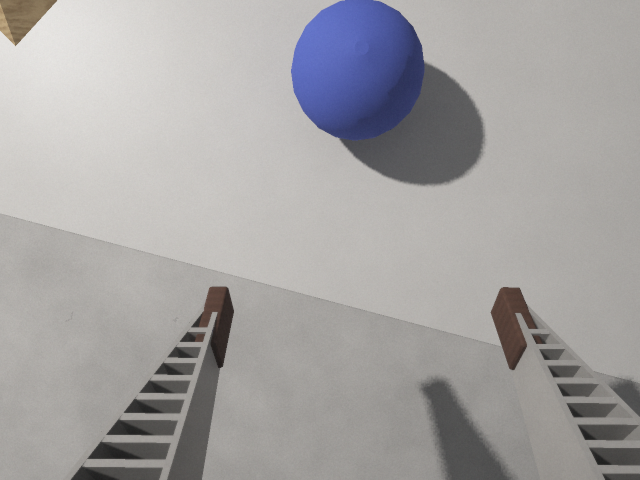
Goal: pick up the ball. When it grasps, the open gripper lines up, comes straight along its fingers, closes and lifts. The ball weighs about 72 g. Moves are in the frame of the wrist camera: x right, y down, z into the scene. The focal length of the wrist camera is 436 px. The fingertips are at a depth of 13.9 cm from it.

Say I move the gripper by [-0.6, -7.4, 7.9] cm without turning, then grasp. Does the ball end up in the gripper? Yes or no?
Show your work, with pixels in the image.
Open fingertips: [252, 131] and [419, 130]
Their height above the table: 1.8 cm
Way in: clear.
The fingers overlap it by 1.6 cm from their tips.
They only catch its edge, so the first finger pushes it aside.
Answer: No

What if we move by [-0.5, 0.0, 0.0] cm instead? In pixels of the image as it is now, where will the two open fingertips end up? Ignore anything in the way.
[217, 299] and [480, 299]

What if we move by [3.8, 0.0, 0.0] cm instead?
[348, 299] and [613, 299]
